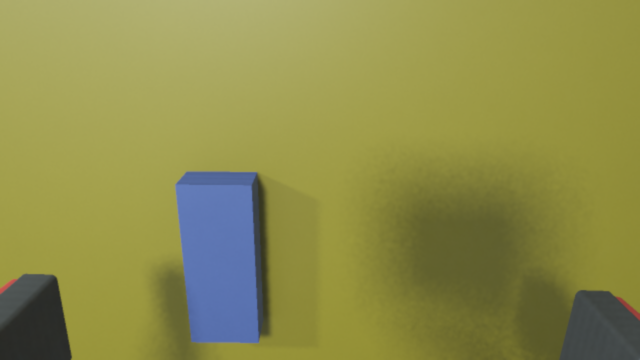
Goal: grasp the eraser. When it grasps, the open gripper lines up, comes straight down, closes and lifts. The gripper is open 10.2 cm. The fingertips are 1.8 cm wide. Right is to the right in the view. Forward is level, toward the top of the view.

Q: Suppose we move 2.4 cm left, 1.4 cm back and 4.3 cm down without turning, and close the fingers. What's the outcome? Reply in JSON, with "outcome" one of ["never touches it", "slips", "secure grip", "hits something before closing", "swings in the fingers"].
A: {"outcome": "secure grip"}

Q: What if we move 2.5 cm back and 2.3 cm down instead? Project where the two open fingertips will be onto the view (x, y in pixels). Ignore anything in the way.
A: (128, 342) and (506, 353)
